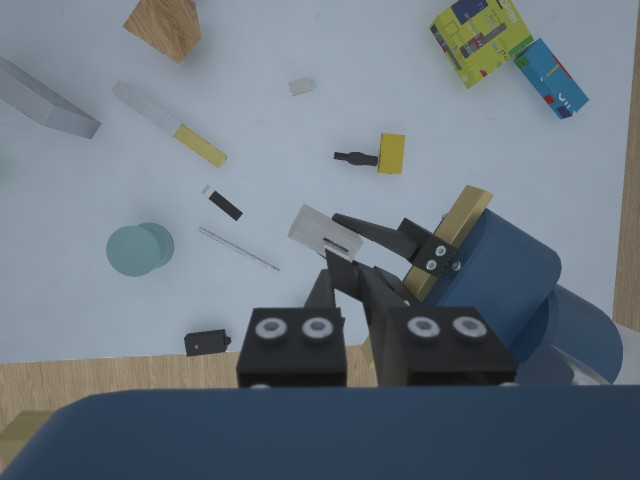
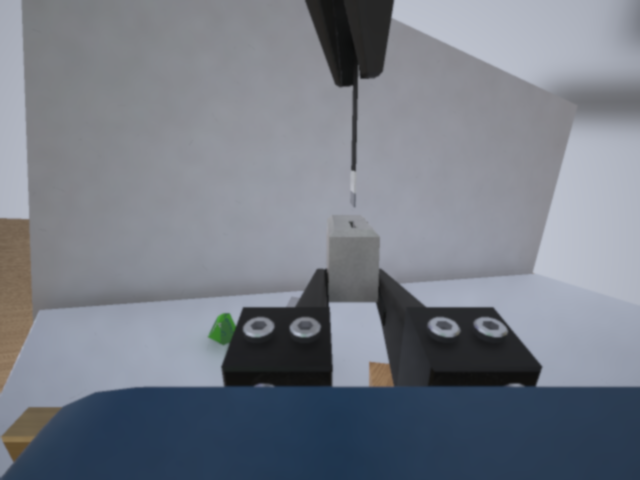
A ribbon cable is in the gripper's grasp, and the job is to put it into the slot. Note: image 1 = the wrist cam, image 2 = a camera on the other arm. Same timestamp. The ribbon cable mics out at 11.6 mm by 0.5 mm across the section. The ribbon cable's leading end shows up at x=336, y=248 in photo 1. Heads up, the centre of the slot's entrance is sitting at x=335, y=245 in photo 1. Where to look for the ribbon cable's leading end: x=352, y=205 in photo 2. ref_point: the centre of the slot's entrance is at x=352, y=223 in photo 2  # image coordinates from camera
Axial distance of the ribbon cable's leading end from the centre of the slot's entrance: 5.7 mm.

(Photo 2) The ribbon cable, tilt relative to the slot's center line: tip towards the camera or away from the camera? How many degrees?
Away, 0.6°

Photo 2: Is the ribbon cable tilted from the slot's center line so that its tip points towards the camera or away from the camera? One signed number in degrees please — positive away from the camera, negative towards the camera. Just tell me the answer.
0.6

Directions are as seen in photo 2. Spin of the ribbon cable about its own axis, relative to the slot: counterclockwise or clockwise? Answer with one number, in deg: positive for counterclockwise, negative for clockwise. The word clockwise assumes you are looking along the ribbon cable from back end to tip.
0.0

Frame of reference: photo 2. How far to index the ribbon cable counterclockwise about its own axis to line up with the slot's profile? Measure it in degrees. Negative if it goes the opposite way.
0.0

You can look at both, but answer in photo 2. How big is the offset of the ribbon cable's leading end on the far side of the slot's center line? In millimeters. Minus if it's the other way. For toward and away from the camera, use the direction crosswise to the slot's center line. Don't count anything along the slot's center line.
0

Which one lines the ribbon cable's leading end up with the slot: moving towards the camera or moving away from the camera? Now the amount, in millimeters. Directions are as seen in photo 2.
0 mm

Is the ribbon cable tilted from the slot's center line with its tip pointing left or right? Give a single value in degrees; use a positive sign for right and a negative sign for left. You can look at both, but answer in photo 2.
0.0

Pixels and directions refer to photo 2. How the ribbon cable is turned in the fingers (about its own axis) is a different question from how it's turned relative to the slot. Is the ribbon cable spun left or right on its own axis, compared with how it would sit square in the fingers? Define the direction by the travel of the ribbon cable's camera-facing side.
Left
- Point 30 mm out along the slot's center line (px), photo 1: x=341, y=267
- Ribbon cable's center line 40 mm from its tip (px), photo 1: x=345, y=283
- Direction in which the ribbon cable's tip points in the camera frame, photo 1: [-0.02, -0.25, 0.97]
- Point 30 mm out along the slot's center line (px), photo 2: x=354, y=119
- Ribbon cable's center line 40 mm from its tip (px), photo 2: x=355, y=58
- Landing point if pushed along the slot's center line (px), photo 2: x=352, y=223
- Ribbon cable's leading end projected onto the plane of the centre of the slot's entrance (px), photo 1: x=335, y=244
